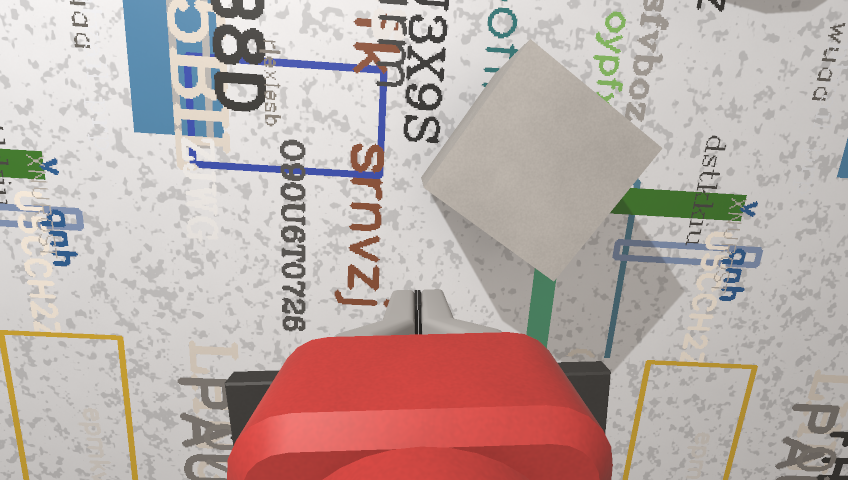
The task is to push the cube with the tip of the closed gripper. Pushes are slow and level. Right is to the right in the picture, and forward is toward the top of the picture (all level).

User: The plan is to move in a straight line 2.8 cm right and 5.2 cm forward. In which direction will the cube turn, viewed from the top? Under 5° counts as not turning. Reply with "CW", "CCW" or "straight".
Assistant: CW

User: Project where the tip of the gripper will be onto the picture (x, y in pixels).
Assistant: [490, 186]

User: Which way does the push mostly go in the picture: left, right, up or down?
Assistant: up

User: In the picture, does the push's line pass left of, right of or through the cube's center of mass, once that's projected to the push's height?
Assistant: Left of it
